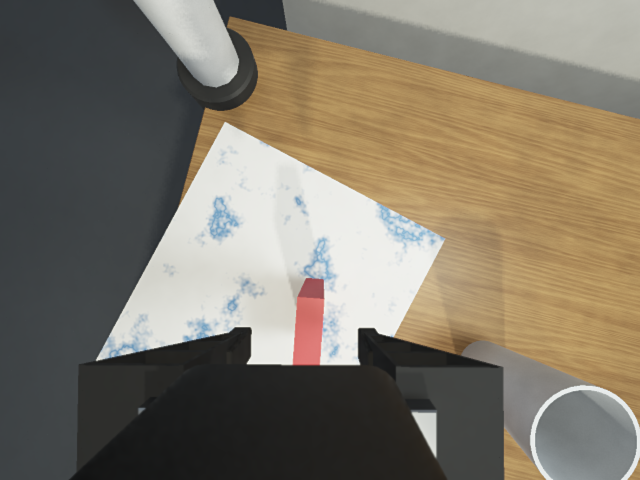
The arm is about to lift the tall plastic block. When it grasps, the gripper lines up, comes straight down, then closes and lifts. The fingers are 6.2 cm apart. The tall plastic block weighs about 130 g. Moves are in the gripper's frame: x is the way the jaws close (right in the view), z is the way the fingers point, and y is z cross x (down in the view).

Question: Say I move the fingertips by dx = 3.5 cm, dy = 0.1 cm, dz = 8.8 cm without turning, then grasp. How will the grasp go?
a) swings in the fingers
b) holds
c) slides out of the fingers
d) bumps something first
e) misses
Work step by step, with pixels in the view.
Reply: Open fingertips: (314, 306) and (380, 306)
Their height above the table: 6.3 cm
Way in: a finger hits the tall plastic block at (311, 332).
Answer: d

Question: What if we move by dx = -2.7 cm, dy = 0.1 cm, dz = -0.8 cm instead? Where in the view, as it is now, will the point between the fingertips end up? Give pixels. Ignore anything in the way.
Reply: (254, 349)

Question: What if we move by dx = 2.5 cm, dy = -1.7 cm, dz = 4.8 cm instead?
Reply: (341, 295)
